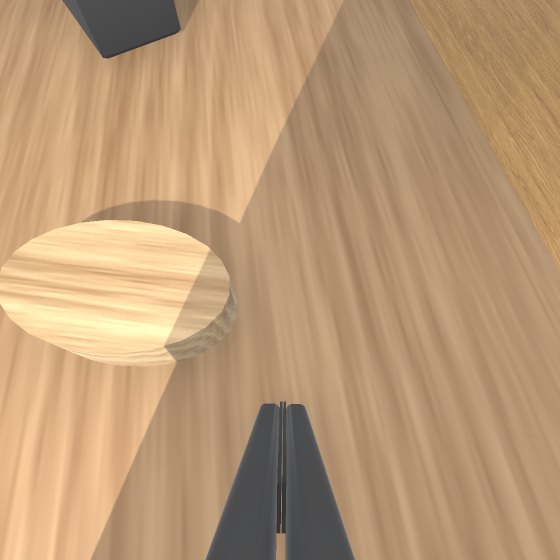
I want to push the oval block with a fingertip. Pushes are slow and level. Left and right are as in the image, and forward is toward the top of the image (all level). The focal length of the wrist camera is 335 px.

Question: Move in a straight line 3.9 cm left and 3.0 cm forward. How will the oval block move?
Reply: It slides along with almost no turn.

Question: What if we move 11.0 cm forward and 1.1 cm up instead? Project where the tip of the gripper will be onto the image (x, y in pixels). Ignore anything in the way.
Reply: (281, 154)

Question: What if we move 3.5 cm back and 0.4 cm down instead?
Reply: (283, 547)

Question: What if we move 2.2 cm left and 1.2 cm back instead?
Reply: (214, 460)
